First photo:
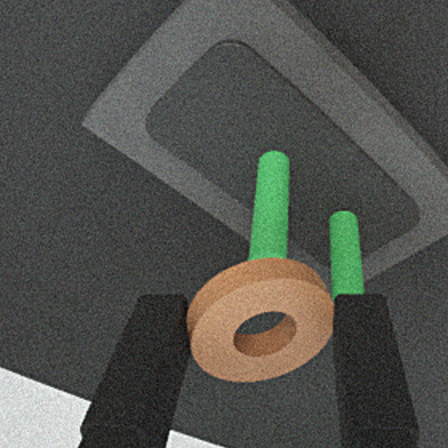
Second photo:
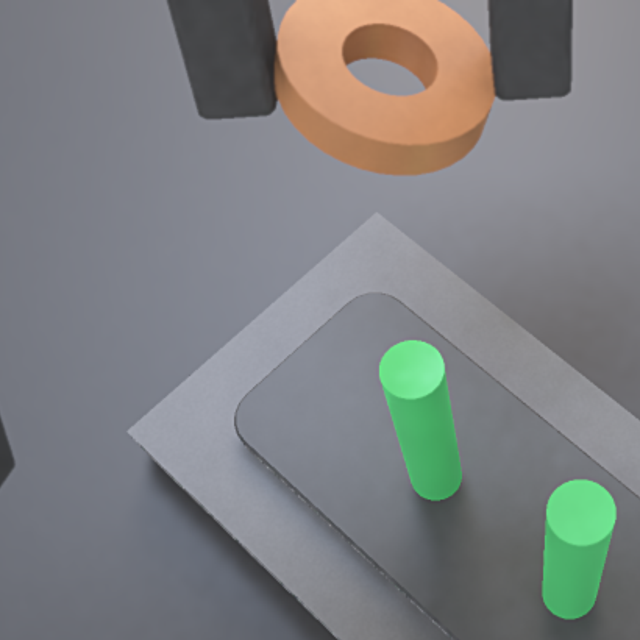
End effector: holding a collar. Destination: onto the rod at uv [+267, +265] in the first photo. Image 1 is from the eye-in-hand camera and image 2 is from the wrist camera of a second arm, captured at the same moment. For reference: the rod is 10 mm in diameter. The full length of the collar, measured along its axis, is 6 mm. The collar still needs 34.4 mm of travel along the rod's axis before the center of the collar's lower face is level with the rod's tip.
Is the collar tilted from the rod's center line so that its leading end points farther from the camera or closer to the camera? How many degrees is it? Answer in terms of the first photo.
Farther, 5°

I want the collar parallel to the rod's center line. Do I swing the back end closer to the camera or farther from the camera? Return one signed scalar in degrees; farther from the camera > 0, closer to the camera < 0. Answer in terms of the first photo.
5

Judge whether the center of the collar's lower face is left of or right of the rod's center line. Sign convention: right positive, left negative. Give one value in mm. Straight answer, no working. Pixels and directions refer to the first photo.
-1

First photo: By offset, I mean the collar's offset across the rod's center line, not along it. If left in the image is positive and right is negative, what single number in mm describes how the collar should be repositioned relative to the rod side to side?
-1 mm

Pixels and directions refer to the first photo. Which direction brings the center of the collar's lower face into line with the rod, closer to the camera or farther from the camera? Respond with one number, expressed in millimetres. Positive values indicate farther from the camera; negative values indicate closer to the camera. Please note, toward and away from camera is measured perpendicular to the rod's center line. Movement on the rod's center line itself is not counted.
23

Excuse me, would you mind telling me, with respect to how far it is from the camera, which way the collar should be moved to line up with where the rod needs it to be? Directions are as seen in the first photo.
Farther from the camera
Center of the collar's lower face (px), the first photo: (257, 312)
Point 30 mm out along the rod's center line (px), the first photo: (261, 359)
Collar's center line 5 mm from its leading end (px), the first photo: (264, 331)
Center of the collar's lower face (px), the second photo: (382, 93)
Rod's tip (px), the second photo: (411, 369)
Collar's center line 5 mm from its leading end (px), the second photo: (389, 64)
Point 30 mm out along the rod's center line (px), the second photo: (386, 261)
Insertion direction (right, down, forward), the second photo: [0.02, 0.38, 0.92]
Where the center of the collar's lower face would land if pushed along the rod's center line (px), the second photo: (410, 243)
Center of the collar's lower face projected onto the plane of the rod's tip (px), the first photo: (266, 198)

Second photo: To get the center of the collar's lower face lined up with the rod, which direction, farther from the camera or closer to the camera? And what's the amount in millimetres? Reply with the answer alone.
Closer, 22 mm

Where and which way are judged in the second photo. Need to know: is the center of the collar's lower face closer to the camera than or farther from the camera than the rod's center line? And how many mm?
Farther, 22 mm
